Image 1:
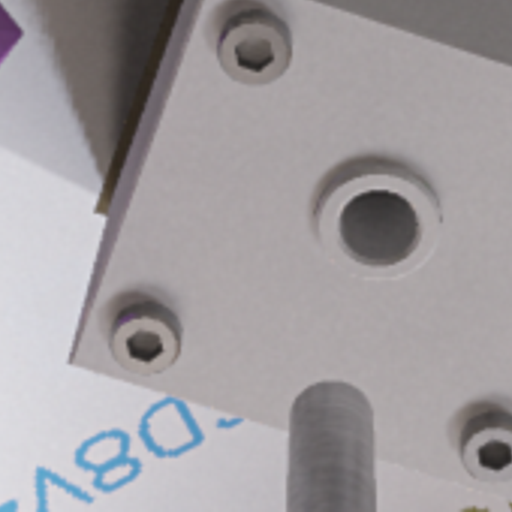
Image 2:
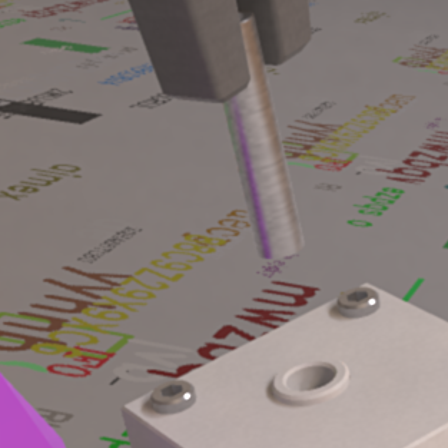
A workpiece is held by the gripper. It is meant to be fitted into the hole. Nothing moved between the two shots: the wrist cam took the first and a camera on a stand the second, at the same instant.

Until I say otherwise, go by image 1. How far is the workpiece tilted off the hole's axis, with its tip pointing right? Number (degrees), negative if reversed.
-2
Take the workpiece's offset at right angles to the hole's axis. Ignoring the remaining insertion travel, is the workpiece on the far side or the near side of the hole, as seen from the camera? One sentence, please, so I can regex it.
It is on the far side.
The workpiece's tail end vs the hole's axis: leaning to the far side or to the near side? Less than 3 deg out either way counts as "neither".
neither
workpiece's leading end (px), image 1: [331, 418]
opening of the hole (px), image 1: [378, 227]
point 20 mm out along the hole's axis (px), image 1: [376, 374]
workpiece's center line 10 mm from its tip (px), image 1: [331, 507]
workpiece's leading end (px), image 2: [280, 248]
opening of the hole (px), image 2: [309, 376]
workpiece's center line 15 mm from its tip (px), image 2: [255, 138]
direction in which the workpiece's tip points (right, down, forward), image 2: [0.20, 0.90, 0.38]
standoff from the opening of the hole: 21.4 mm
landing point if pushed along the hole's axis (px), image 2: [311, 392]
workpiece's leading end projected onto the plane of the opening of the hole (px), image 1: [339, 255]
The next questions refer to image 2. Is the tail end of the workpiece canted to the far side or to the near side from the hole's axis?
far side
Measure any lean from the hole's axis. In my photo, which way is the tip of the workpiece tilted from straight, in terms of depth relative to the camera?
Toward the camera
